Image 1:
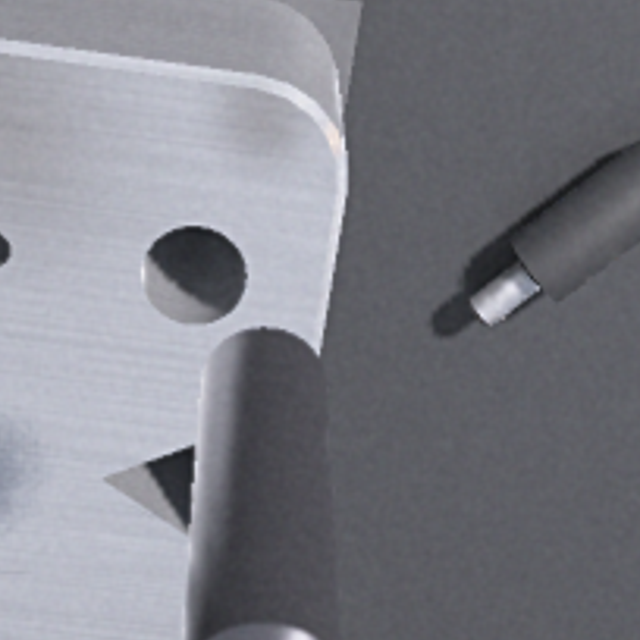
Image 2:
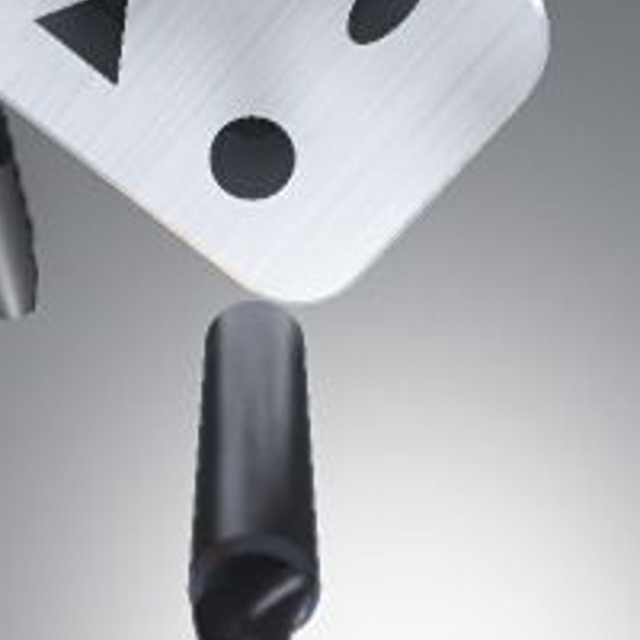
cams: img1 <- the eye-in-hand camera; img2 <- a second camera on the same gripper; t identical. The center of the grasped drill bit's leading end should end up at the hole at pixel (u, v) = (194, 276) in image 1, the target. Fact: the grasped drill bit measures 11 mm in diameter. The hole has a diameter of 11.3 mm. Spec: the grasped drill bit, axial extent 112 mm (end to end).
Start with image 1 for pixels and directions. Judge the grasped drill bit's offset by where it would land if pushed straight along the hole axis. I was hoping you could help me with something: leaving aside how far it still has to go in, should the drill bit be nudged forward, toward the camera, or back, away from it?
back

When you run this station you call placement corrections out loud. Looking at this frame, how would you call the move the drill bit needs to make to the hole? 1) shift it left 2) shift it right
1

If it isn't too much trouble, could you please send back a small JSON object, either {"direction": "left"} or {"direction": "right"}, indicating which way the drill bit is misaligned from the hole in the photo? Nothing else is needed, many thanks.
{"direction": "right"}
